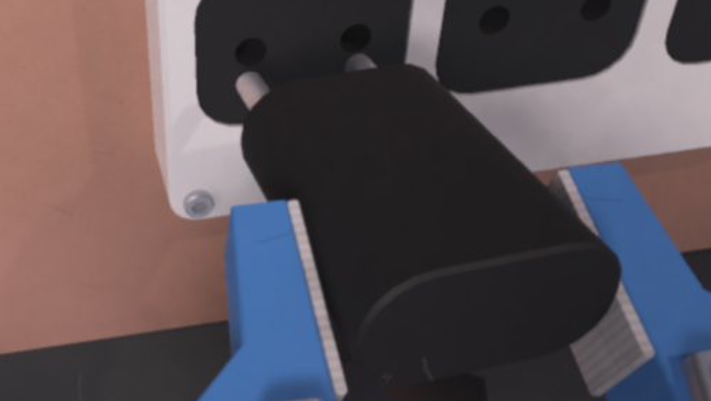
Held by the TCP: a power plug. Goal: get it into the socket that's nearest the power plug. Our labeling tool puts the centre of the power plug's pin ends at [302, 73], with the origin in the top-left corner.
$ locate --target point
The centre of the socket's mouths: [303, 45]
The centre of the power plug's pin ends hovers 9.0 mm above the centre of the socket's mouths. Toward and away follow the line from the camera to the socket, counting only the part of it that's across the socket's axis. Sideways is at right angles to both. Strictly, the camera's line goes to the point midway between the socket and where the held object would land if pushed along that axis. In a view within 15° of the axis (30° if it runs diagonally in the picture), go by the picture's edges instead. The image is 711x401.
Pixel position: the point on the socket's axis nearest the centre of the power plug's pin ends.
[319, 70]
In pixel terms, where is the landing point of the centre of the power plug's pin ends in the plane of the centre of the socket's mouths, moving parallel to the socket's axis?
[287, 47]
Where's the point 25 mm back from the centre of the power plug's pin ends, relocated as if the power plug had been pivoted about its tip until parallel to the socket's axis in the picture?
[353, 158]
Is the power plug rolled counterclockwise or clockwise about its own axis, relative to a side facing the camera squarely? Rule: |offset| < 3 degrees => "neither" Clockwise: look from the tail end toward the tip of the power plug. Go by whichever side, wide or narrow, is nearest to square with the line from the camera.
Clockwise
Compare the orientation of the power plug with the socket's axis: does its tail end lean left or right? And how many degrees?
3.9 degrees right
